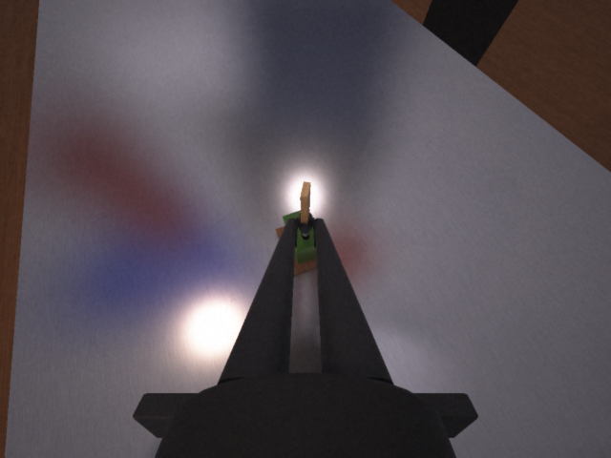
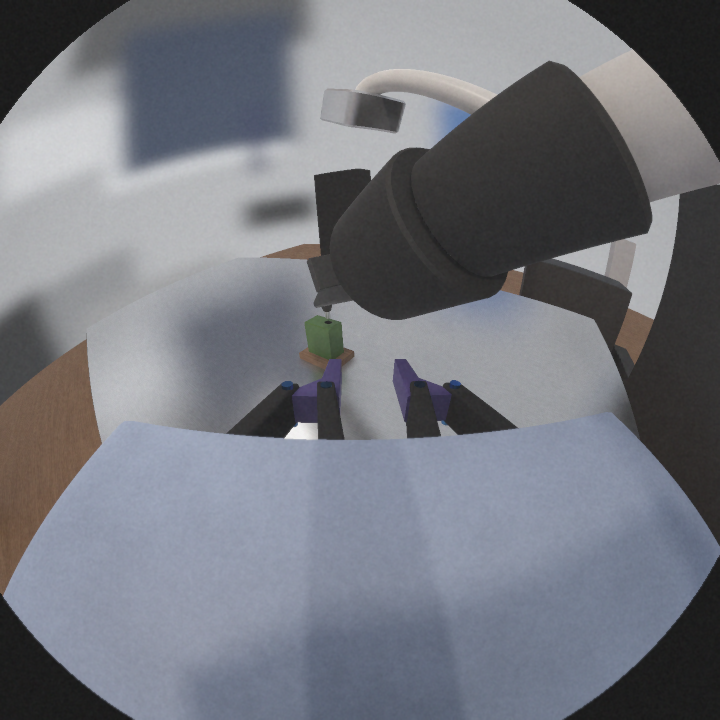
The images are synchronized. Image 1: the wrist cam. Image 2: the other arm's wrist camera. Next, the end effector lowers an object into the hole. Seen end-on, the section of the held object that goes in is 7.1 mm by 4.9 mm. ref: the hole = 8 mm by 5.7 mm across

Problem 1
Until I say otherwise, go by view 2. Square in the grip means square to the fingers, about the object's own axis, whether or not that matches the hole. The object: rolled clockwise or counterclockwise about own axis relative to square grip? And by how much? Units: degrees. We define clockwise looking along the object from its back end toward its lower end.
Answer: Unclear from this view: probably between 20° clockwise and 8° counterclockwise. A closer look or another angle would help.

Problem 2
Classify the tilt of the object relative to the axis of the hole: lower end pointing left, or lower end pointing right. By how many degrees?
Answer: 0°

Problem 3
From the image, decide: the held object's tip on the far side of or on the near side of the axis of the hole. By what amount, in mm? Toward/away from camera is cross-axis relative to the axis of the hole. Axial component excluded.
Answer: 0.0 mm

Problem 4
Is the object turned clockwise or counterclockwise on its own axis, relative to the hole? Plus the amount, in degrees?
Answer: Can't tell exactly from this view: probably between 55° clockwise and 26° clockwise. I'd look again from closer, or from another side.
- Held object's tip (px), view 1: (305, 232)
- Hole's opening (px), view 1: (305, 235)
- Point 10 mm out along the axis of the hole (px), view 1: (305, 230)
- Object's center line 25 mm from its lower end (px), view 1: (305, 217)
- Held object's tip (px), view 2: (327, 317)
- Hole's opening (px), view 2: (328, 322)
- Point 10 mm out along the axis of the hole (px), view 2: (327, 313)
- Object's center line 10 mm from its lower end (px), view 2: (326, 308)
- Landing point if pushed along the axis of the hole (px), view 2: (328, 322)
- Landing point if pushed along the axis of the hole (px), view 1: (305, 235)
